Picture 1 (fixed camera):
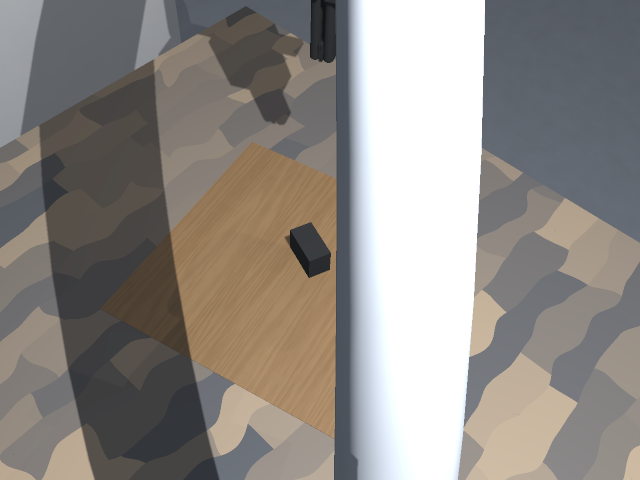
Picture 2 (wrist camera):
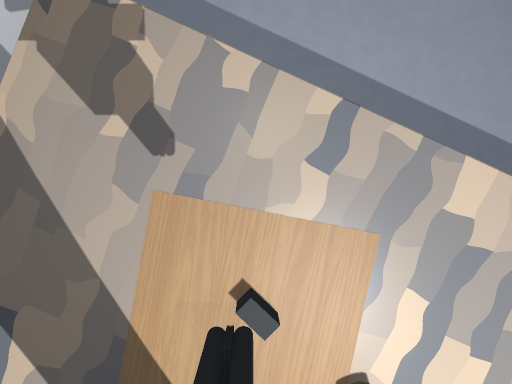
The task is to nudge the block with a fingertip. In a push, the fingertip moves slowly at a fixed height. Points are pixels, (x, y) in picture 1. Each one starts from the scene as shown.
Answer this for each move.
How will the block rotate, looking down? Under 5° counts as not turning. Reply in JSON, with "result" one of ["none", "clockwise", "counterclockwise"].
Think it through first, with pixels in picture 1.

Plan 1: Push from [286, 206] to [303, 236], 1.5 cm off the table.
Center of mass: [310, 249]
The line of the push goes through the center of mass.
That leaves almost no lever to turn it.
Answer: {"result": "none"}

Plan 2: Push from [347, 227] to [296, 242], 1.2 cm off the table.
Center of mass: [310, 249]
Looking along the push, its line passes 1.4 cm right of the center of mass.
Pushing on the right turns it counterclockwise.
Answer: {"result": "counterclockwise"}

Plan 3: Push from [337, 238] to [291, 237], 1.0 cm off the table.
Center of mass: [310, 249]
Looking along the push, its line passes 1.7 cm right of the center of mass.
Pushing on the right turns it counterclockwise.
Answer: {"result": "counterclockwise"}

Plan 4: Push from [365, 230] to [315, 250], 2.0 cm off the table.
Center of mass: [310, 249]
Looking along the push, its line passes 0.8 cm left of the center of mass.
Pushing on the left turns it clockwise.
Answer: {"result": "clockwise"}

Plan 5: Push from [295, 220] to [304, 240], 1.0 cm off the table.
Center of mass: [310, 249]
The line of the push goes through the center of mass.
That leaves almost no lever to turn it.
Answer: {"result": "none"}

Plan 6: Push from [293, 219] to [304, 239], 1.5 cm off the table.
Center of mass: [310, 249]
The line of the push goes through the center of mass.
That leaves almost no lever to turn it.
Answer: {"result": "none"}

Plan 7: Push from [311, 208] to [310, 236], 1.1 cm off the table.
Center of mass: [310, 249]
The line of the push goes through the center of mass.
That leaves almost no lever to turn it.
Answer: {"result": "none"}

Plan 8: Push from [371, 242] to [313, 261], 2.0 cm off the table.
Center of mass: [310, 249]
Looking along the push, its line passes 1.8 cm left of the center of mass.
Pushing on the left turns it clockwise.
Answer: {"result": "clockwise"}
